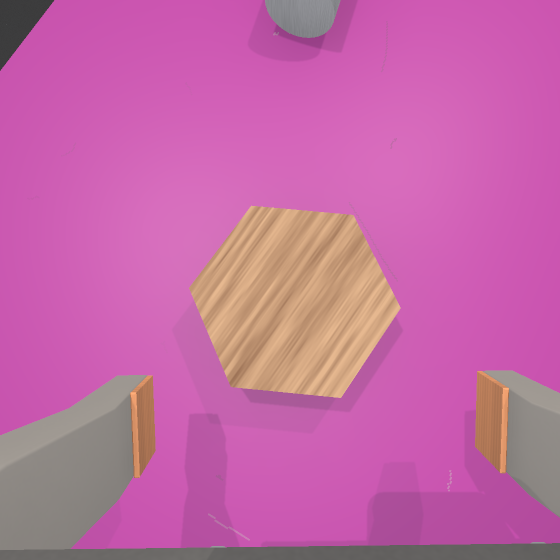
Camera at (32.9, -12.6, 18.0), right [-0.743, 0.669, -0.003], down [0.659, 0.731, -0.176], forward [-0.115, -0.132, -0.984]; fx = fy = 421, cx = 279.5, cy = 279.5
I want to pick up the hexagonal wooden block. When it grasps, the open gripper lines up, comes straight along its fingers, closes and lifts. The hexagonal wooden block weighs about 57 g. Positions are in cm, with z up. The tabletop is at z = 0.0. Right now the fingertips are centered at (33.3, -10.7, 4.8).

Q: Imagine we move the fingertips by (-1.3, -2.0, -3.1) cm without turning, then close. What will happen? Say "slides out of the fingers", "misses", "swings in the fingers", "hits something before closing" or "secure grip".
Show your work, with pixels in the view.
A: Open fingertips: (172, 337) and (424, 334)
Their height above the table: 1.7 cm
Way in: clear.
The fingers overlap it by 0.9 cm from their tips.
Width at the pads: 7.6 cm
Once gripped, the pads press on it about 10° from head-on.
Weight: about 57 g
Center of mass: (293, 301)
The pads can hold that.
Answer: secure grip

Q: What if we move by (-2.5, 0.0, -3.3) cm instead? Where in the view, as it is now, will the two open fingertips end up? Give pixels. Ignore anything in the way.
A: (229, 357) and (481, 354)

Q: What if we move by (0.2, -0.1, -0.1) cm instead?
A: (147, 415) and (466, 411)

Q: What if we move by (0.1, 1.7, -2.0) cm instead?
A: (201, 445) and (483, 442)
